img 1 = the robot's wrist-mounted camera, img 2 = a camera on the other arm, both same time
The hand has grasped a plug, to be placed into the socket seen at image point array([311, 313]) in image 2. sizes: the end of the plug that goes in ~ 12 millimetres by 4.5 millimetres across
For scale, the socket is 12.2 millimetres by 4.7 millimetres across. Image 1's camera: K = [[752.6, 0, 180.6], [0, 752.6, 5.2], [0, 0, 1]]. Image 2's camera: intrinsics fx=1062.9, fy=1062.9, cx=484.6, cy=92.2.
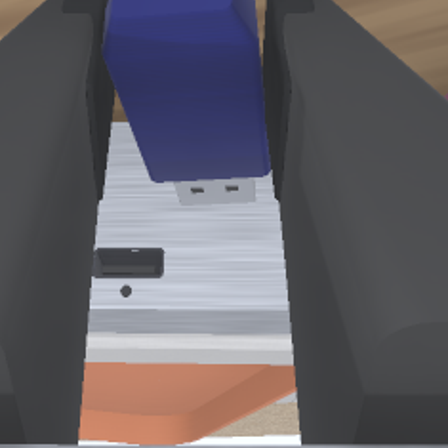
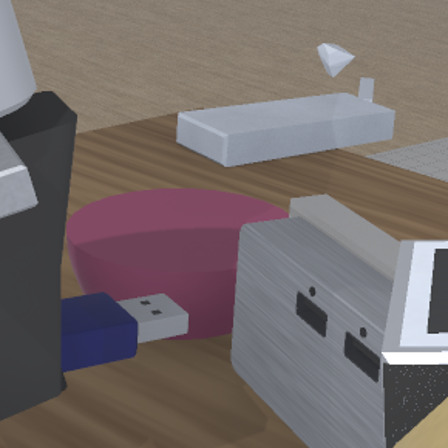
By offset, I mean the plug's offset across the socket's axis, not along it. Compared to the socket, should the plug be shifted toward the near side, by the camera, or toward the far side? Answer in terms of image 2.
Toward the near side, 16.7 mm.
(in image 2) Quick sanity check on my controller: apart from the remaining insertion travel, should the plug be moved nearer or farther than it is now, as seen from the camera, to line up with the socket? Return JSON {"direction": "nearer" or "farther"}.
{"direction": "nearer"}
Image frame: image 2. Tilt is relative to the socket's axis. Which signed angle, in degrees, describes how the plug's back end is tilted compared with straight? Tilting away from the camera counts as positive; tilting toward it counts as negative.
-3°
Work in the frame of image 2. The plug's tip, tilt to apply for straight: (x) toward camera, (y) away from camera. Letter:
x
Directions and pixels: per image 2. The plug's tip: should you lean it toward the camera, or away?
toward
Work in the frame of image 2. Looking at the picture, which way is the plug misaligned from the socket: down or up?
Up
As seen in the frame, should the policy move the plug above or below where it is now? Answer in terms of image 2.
Below
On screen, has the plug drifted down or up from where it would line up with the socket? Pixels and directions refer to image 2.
Up
